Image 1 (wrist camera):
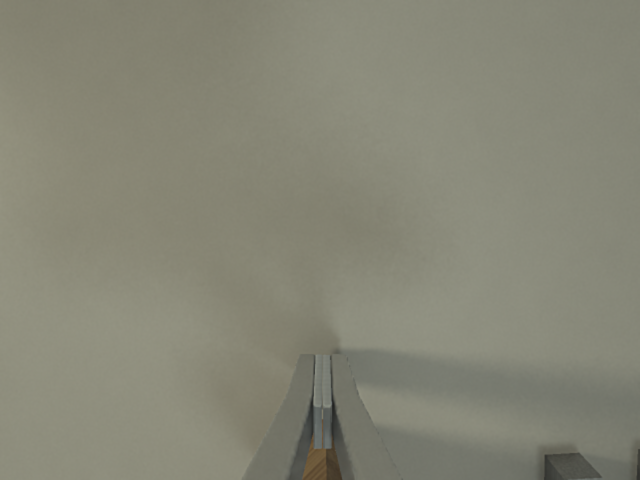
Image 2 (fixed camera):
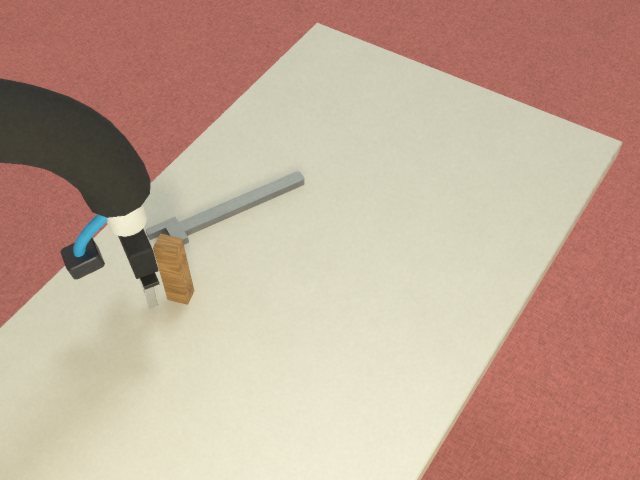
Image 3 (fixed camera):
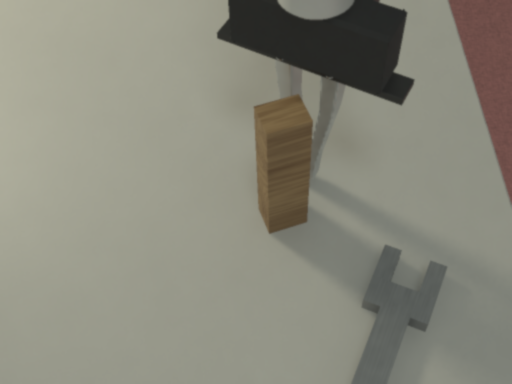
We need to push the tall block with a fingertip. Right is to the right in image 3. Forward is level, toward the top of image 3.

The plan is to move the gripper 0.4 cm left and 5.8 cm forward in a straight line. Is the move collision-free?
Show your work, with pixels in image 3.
Path of the gripper's tip: (306, 171) to (298, 115)
Height above the table: 0.8 cm to 0.8 cm
Nothing is in the way.
Answer: Yes.
